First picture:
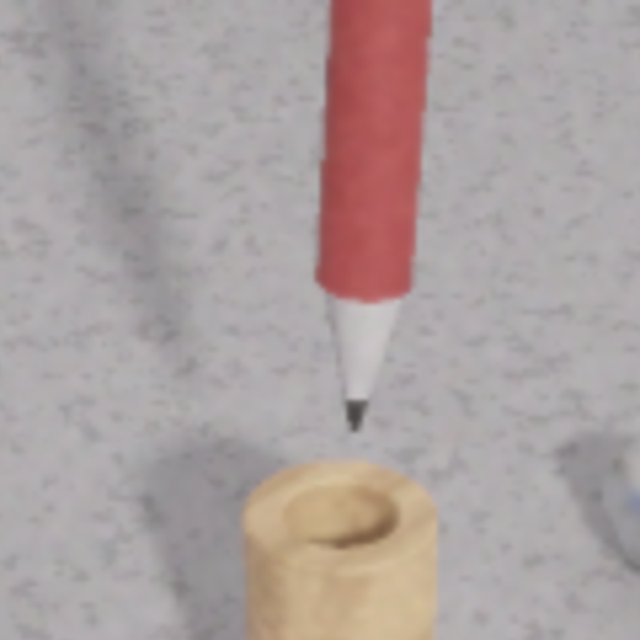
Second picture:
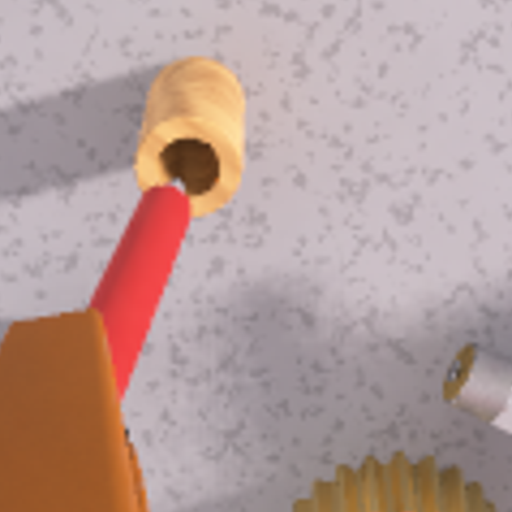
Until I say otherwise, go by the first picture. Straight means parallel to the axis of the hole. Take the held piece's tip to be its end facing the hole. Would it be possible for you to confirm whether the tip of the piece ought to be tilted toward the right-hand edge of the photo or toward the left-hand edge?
It ought to be tilted toward the right-hand edge.
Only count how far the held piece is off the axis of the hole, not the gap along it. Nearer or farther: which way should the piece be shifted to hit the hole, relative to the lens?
Nearer
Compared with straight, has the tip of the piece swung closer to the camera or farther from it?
closer
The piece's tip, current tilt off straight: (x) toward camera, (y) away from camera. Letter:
x
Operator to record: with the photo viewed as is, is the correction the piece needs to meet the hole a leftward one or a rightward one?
Leftward
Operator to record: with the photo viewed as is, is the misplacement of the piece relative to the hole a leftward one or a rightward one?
Rightward
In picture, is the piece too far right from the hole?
Yes
